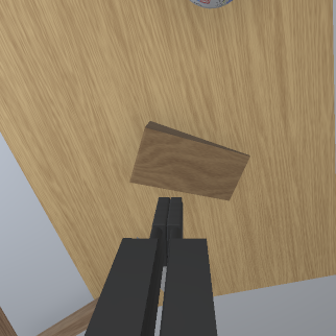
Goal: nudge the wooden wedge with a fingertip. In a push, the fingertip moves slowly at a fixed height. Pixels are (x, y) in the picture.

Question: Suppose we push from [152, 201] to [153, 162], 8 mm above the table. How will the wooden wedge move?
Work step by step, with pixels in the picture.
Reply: In the picture, it goes mostly up.
The center of mass is at [178, 161].
The push's line passes left of the center of mass.
Pushing up, left of the center of mass, turns it clockwise.
Answer: It slides, and turns clockwise by about 25° (seen from above).
